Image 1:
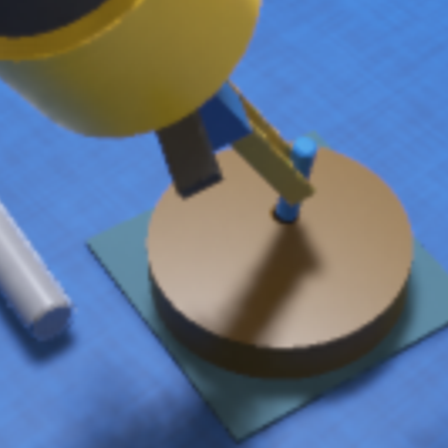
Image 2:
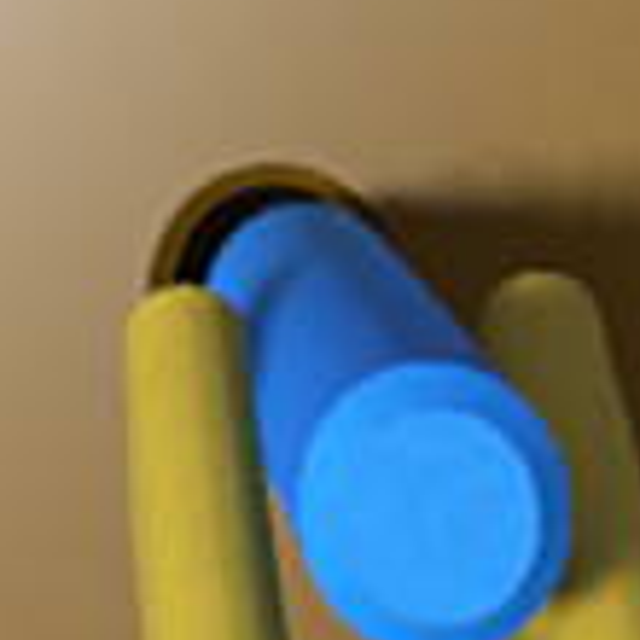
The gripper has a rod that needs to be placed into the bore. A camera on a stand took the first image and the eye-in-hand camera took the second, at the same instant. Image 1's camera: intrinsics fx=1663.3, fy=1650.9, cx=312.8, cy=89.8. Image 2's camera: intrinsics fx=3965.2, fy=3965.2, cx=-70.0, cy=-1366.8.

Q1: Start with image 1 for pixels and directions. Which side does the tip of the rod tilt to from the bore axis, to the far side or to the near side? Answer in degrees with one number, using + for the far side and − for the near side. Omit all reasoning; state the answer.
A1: 8.4
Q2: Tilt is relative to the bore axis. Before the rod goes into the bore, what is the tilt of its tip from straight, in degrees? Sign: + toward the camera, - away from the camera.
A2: -8.4°
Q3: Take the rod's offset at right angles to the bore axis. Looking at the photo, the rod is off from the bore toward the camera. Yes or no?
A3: Yes
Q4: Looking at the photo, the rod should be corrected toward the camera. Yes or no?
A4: No
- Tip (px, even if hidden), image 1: (287, 212)
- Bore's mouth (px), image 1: (285, 213)
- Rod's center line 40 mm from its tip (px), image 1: (304, 149)
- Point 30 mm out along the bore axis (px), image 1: (287, 156)
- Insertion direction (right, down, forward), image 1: [-0.04, 0.70, 0.71]
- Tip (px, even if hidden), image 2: (305, 309)
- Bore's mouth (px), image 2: (279, 303)
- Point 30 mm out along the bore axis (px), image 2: (197, 499)
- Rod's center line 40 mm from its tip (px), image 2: (429, 501)
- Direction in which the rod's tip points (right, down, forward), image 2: [0.00, 0.26, 0.96]
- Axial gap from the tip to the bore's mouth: 1.8 mm
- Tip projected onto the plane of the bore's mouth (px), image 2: (309, 299)
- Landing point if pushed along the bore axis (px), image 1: (286, 215)
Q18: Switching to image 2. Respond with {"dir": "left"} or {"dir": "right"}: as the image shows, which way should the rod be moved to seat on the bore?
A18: {"dir": "left"}
